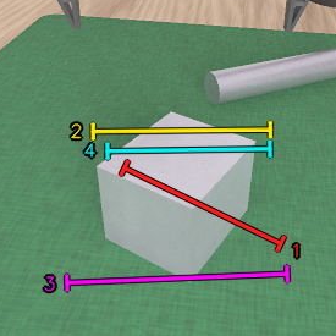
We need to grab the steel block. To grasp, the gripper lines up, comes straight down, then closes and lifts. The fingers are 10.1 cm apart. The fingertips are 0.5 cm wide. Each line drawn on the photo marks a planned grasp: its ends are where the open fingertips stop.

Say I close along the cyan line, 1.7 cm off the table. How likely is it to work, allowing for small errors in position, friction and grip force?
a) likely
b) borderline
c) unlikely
c
